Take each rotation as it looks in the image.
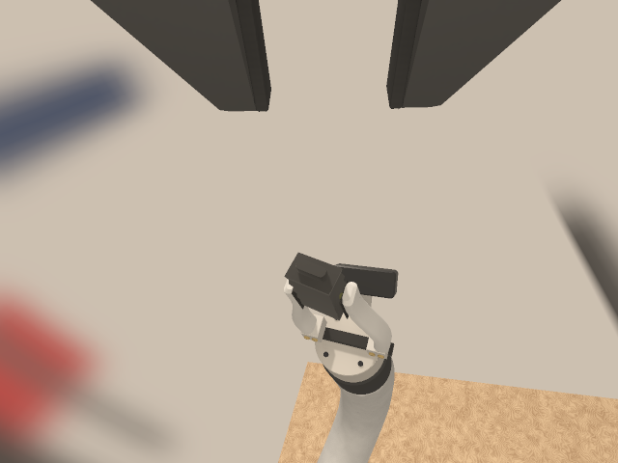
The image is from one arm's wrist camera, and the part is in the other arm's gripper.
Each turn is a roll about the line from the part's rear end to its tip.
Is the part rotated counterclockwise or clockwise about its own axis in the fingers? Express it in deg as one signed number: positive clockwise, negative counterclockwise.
10.0
